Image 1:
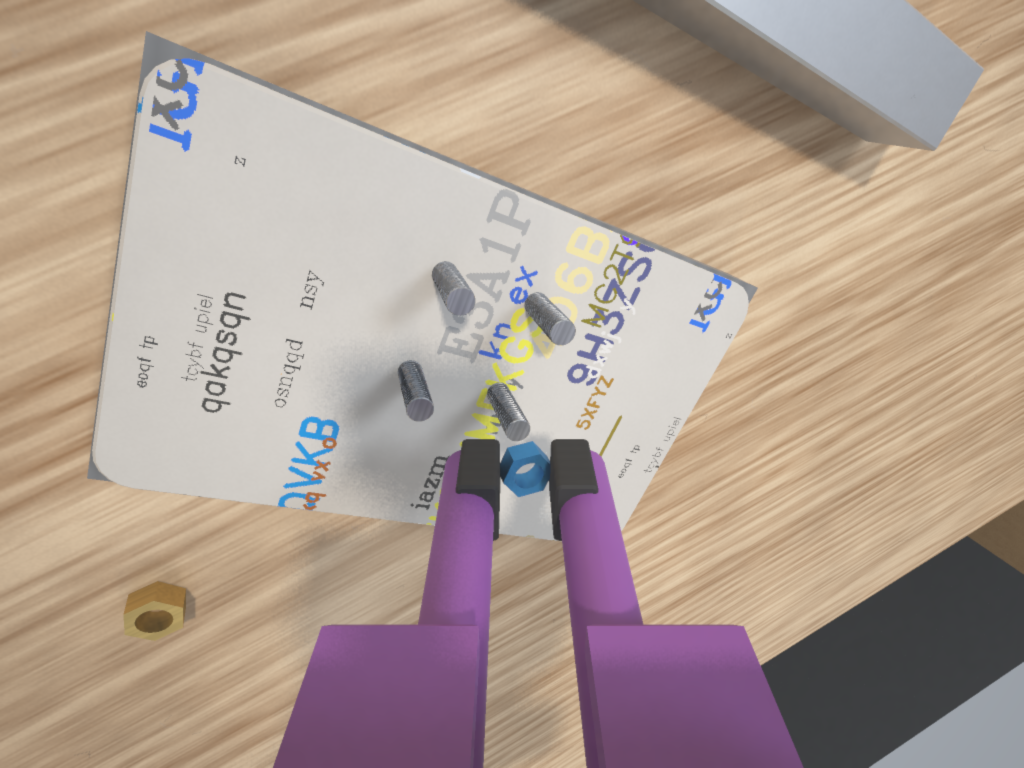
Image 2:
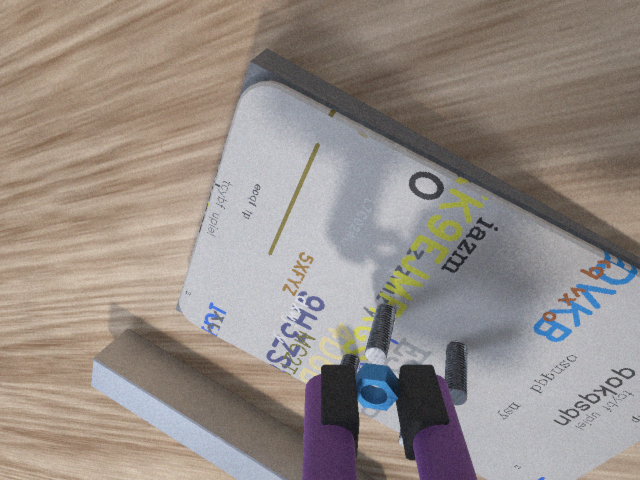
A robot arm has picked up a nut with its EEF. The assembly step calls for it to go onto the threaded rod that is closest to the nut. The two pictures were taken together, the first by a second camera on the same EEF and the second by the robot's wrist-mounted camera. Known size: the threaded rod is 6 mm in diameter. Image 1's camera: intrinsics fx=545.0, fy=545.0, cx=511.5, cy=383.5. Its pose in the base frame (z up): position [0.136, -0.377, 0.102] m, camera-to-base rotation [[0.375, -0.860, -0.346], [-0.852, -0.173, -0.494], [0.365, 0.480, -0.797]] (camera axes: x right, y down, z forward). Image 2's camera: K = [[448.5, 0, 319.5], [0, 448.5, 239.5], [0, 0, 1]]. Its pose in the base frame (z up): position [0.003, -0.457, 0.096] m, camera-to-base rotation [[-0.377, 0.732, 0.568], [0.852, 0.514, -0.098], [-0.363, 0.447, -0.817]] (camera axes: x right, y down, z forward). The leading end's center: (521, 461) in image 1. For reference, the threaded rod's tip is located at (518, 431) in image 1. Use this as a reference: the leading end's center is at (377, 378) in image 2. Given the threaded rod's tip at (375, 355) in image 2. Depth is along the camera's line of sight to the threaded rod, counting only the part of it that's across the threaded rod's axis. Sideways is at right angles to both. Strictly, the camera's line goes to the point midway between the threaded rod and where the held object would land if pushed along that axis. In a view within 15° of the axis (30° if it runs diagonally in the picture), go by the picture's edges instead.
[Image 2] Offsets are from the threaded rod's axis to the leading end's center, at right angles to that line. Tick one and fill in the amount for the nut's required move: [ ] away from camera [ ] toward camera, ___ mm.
Away from camera, 2.0 mm
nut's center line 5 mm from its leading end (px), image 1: (528, 475)
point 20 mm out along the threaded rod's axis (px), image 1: (547, 485)
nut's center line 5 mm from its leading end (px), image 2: (373, 394)
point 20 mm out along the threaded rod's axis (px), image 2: (360, 420)
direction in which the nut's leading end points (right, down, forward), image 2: [0.27, -0.50, 0.82]
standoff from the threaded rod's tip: 8.8 mm
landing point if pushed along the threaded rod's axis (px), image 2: (383, 352)
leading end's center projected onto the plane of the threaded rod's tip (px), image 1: (510, 439)
